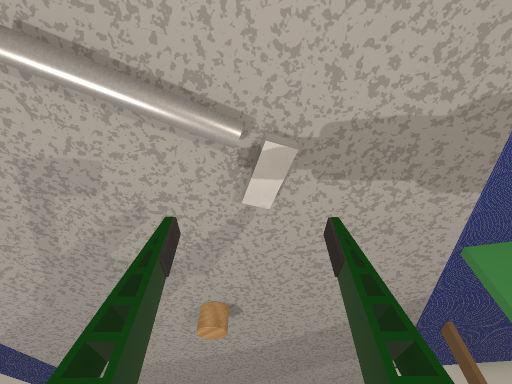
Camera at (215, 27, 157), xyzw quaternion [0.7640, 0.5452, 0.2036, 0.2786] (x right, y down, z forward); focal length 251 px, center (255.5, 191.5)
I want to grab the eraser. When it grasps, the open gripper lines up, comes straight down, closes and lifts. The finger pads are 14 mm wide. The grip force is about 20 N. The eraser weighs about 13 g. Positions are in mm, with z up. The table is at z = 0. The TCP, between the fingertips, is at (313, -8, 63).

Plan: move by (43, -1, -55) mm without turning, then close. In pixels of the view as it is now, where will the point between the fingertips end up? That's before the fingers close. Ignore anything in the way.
(268, 209)

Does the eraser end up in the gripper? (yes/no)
no

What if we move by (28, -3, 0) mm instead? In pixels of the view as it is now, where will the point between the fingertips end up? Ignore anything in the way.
(262, 255)

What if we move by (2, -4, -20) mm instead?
(247, 204)

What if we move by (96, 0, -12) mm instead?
(290, 288)

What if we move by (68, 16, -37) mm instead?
(298, 240)

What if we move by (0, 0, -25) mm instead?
(252, 196)

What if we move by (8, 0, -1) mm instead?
(256, 233)
